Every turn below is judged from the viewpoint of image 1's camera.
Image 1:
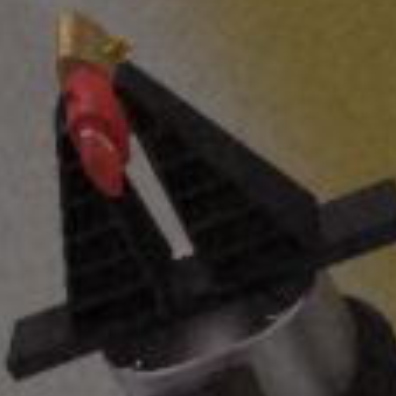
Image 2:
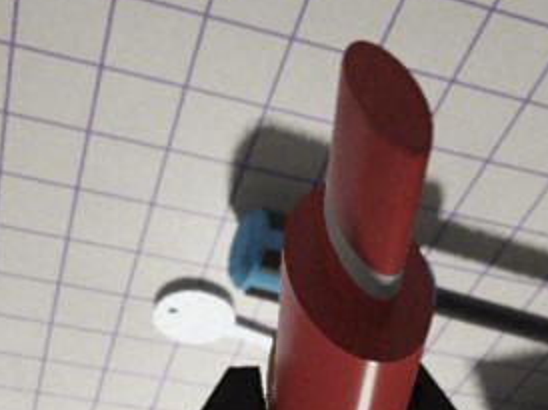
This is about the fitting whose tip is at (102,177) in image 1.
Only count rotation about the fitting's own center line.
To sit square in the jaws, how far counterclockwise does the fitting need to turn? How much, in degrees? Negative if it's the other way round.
-12
